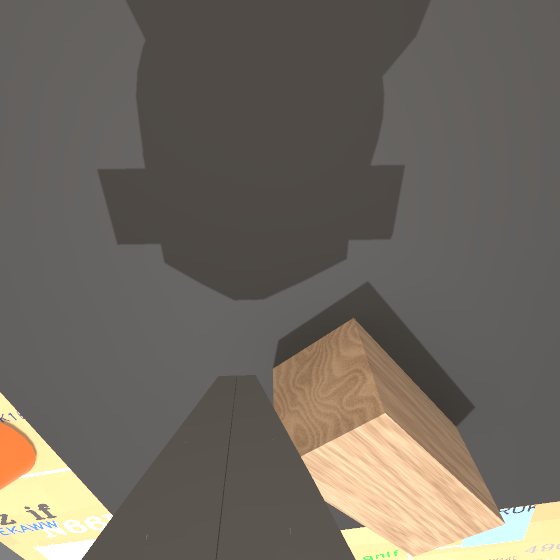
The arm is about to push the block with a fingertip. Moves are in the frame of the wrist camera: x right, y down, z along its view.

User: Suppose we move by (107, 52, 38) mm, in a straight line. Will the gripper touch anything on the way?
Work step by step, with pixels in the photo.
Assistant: Path of the gripper's tip: (239, 391) to (514, 491)
Height above the table: 38 mm to 38 mm
After 19 mm, a finger hits the block at (318, 447).
Answer: Yes

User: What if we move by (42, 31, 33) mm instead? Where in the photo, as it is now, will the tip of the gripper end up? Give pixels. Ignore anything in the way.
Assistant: (355, 443)

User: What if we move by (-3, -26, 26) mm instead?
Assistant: (239, 298)

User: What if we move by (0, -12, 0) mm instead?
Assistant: (239, 352)
